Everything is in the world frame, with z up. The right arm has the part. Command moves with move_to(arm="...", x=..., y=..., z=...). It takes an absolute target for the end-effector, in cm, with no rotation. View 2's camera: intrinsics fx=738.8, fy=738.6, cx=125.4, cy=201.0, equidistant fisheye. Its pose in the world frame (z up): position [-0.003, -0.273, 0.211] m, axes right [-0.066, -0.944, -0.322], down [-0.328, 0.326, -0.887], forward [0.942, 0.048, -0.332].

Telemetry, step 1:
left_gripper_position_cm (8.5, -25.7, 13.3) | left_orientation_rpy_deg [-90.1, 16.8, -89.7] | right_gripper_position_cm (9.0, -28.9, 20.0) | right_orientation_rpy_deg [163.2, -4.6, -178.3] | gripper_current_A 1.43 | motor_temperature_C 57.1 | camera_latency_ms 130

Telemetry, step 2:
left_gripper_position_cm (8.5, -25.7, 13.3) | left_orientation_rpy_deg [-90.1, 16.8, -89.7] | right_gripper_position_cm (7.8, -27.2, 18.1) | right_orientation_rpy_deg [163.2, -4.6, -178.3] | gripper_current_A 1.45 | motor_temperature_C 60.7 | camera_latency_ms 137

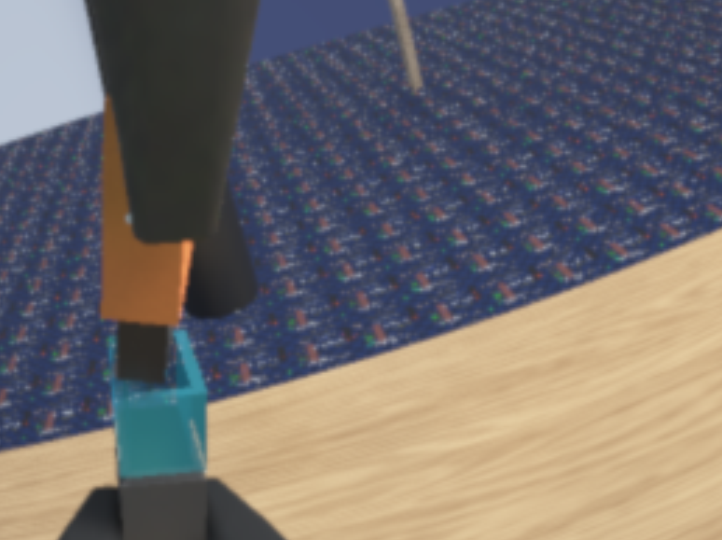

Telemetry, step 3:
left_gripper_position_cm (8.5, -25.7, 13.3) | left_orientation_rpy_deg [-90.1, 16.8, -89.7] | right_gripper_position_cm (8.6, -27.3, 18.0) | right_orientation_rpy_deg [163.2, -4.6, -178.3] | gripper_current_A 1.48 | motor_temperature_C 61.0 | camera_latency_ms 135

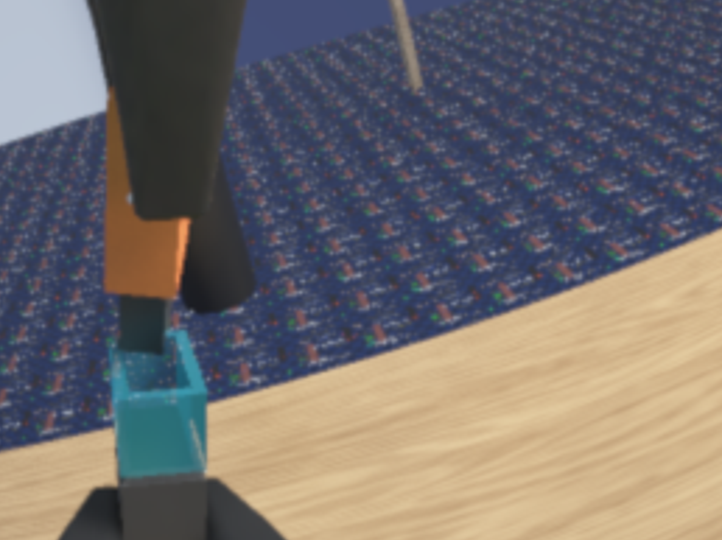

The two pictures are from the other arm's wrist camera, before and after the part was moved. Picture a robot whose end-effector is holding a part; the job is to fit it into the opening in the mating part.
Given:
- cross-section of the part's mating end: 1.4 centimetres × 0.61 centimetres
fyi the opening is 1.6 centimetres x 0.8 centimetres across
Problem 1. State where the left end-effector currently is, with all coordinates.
(8.5, -25.7, 13.3)
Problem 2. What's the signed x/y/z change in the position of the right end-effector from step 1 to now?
(-0.4, 1.6, -2.0)
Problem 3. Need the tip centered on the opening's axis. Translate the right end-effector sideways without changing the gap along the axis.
move_to(arm="right", x=8.1, y=-27.3, z=18.0)
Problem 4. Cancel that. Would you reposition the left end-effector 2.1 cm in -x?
move_to(arm="left", x=6.4, y=-25.7, z=13.3)
